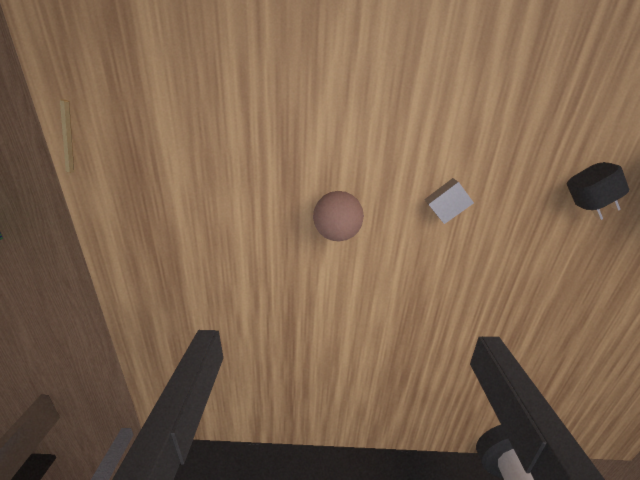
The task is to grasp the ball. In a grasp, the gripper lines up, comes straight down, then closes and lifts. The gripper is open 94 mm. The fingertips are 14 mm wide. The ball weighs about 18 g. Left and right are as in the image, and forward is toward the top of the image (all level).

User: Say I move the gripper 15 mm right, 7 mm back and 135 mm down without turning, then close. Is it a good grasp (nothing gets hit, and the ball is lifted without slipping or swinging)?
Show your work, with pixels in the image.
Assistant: Open fingertips: [294, 220] and [416, 222]
Their height above the table: 22 mm
Way in: clear.
The fingers overlap it by 17 mm from their tips.
Width at the pads: 37 mm
Once gripped, the pads press on it about 10° from head-on.
Weight: about 18 g
Center of mass: [338, 216], 3 mm horizontally from the middle of where it's gripped
The pads can hold that.
Answer: Yes

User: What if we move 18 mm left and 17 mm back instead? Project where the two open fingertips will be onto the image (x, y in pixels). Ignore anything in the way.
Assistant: [181, 374] and [417, 380]

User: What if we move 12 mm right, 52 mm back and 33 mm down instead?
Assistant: [275, 370] and [448, 374]

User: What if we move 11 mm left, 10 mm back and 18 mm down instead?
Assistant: [213, 330] and [426, 335]

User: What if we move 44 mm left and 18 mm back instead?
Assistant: [118, 376] and [352, 382]
